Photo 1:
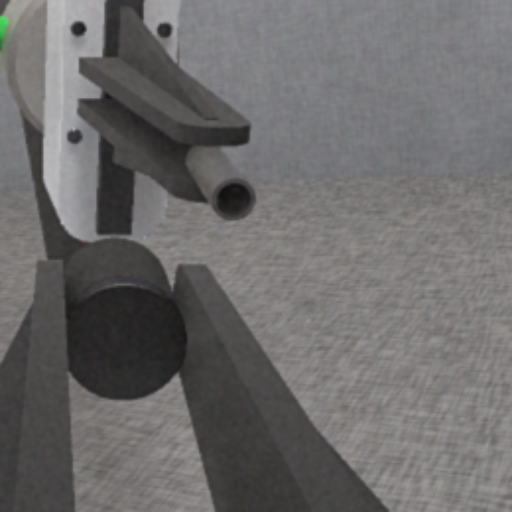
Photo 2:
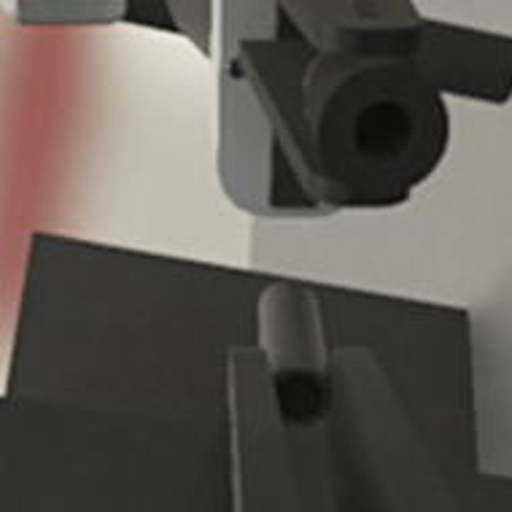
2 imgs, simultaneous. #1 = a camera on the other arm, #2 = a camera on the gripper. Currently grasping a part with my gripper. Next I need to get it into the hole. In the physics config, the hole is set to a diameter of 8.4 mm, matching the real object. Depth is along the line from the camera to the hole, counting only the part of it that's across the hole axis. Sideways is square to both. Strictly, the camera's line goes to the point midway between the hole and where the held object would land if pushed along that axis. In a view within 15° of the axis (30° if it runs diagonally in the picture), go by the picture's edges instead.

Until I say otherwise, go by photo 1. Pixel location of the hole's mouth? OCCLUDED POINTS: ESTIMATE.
(113, 289)
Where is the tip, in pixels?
(233, 199)
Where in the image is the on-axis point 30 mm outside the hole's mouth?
(104, 240)
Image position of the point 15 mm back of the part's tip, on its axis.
(218, 178)
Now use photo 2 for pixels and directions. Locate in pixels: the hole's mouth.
(384, 132)
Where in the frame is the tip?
(287, 307)
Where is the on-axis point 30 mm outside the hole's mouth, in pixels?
(420, 196)
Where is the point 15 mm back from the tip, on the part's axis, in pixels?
(292, 349)
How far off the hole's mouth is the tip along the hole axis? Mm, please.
12 mm
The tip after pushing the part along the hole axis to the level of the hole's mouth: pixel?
(281, 276)
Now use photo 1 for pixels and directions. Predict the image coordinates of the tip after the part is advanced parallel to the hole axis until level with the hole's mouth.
(246, 216)
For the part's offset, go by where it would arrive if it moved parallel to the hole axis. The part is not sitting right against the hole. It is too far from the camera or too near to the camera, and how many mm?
Too near to the camera, by 3 mm.
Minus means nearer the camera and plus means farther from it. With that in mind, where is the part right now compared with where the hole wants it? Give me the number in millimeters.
-3 mm
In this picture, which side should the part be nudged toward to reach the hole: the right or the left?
It should be nudged toward the left.
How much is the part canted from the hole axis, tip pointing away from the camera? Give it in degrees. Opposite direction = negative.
3
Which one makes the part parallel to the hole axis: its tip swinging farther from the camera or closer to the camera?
closer
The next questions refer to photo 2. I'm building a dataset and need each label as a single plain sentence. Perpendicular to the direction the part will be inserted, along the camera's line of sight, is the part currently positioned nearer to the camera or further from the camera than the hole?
It is positioned further from the camera.
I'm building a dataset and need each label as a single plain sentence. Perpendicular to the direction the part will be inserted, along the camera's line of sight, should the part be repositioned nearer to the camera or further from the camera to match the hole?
It should be repositioned nearer to the camera.
